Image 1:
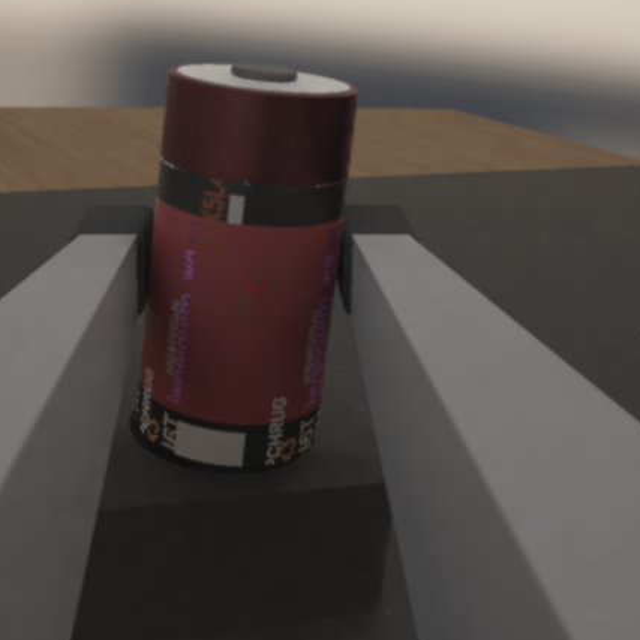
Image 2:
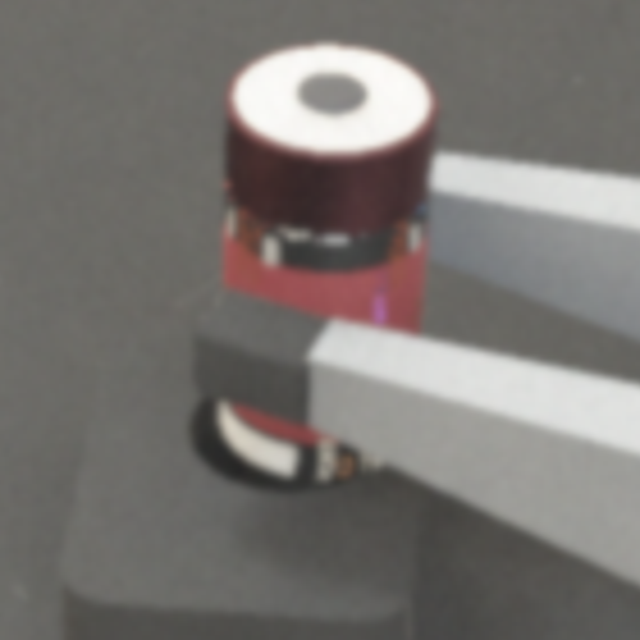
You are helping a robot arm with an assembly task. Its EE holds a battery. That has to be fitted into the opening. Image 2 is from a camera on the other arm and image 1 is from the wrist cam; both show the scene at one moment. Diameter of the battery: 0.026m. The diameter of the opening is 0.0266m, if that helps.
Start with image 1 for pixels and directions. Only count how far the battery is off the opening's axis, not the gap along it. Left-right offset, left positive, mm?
-1 mm

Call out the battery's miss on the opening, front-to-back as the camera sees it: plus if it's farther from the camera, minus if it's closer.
-4 mm

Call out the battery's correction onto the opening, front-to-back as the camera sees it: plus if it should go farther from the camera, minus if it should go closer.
+4 mm

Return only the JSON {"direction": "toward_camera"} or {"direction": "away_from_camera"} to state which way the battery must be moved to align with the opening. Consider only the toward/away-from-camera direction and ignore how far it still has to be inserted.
{"direction": "away_from_camera"}
